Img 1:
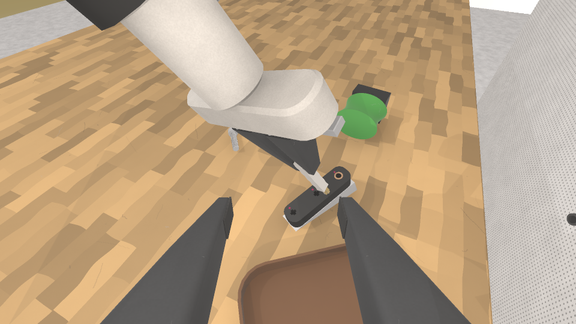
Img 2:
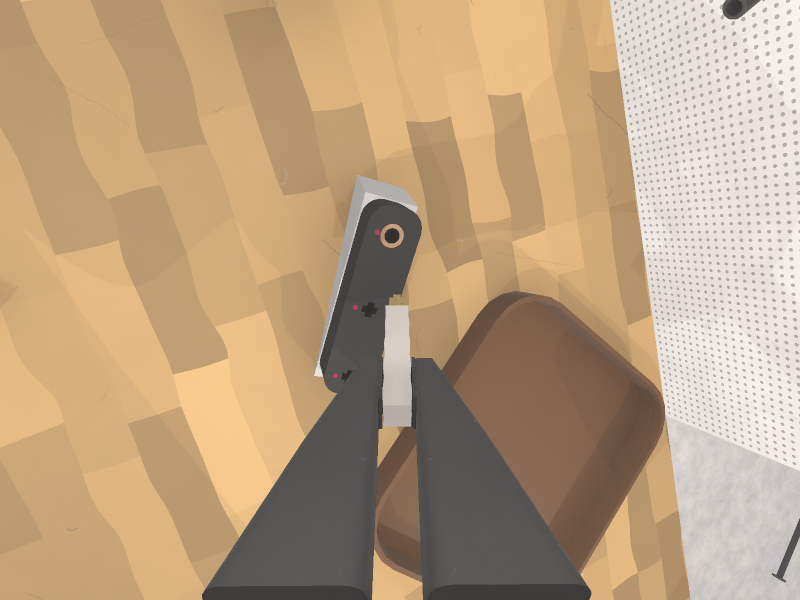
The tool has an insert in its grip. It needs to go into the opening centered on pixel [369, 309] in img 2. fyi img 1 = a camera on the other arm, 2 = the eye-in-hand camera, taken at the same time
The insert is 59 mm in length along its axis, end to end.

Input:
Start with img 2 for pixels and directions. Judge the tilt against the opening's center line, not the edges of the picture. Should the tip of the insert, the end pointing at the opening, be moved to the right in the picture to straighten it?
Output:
No

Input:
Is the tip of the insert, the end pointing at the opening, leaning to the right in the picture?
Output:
Yes

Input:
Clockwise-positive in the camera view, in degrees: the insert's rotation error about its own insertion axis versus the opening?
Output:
-19.3°

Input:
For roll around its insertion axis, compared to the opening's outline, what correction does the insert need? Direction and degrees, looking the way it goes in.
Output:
Clockwise 19.3°

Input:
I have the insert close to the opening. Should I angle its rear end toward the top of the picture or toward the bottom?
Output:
Top

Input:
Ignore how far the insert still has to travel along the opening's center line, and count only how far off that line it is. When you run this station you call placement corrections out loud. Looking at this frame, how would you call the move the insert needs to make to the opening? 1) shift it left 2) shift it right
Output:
1

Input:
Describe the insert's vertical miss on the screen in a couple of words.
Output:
Too far up

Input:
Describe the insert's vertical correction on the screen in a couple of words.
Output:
Move it down

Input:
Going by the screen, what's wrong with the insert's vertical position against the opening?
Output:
It's high
